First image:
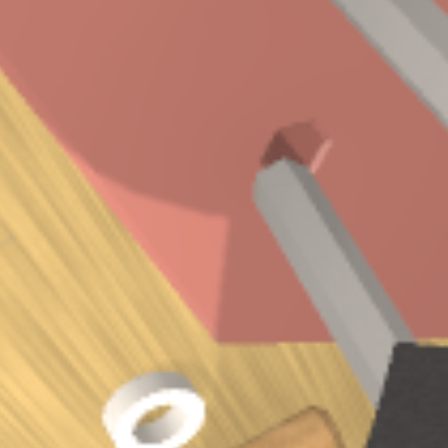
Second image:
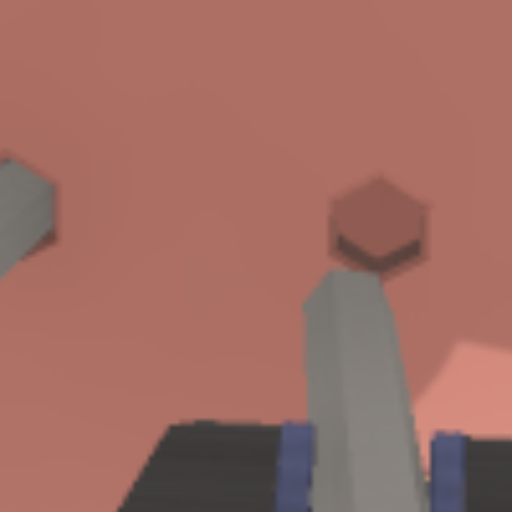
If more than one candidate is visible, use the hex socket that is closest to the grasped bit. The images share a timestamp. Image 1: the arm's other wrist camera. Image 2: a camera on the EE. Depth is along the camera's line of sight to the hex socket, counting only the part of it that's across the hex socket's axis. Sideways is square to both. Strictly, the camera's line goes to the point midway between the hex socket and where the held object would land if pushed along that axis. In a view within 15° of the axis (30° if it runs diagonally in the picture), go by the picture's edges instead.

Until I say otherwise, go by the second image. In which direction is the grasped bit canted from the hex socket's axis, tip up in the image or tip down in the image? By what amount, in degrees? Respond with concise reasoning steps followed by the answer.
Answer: Tip at (348, 307)
30 mm back along its center line: (365, 448)
If it were straight, that would be at (338, 412)
The difference has a component of 36.3 px down in the image
At about 16.98 px/mm, that's 36.3 / 16.98 = 2.1 mm
Its tail end leans asin(2.1 / 30) = 4° that way, so its tip points up in the image
=> Up, 4°

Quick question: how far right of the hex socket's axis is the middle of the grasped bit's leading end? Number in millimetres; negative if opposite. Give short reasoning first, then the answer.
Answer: Tip at (348, 307), hex socket at (379, 228)
Gap along the axis ≈ 5.7 mm
Pushed straight in, it lands at (350, 292)
Its miss has a component of 31.0 px left
Scale that way ≈ 13.63 px/mm
Offset = 31.0 / 13.63 = 2.3 mm
=> -2.3

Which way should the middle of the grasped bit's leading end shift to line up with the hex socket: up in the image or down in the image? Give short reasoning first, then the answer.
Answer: Tip at (348, 307), hex socket at (379, 228)
Gap along the axis ≈ 5.7 mm
Pushed straight in, it lands at (350, 292)
Its miss has a component of 63.8 px down in the image
Scale that way ≈ 13.55 px/mm
Offset = 63.8 / 13.55 = 4.7 mm
=> Up

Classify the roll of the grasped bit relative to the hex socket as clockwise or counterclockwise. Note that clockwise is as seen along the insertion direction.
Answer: Counterclockwise

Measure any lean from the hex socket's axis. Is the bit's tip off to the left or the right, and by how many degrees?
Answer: The left, 3°

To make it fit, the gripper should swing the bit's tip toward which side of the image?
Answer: Right
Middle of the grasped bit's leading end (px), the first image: (278, 180)
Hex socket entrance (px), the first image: (296, 152)
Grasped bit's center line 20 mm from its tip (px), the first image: (361, 317)
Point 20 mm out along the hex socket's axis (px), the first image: (388, 268)
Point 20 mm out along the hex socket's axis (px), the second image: (378, 278)
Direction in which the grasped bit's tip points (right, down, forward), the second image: [-0.11, -0.39, 0.92]
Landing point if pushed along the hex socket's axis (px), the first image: (254, 148)

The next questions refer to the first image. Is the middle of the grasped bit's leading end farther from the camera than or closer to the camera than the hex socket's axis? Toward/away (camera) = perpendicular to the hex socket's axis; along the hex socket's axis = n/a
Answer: Closer
